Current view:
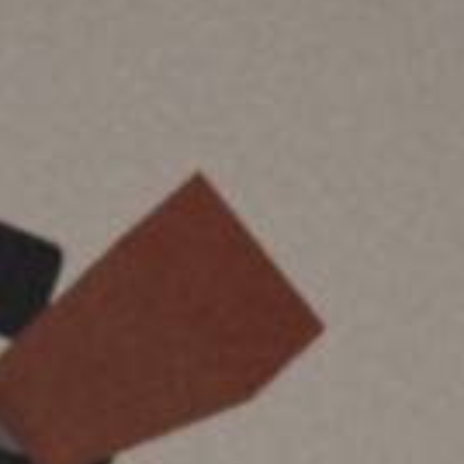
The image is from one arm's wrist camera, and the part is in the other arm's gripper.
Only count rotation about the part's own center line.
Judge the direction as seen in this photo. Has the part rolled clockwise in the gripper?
Yes
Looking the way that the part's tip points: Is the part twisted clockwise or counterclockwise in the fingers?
Counterclockwise
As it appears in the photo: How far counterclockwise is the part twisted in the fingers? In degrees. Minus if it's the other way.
-30
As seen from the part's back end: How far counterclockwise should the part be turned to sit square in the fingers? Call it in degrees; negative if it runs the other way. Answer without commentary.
-30
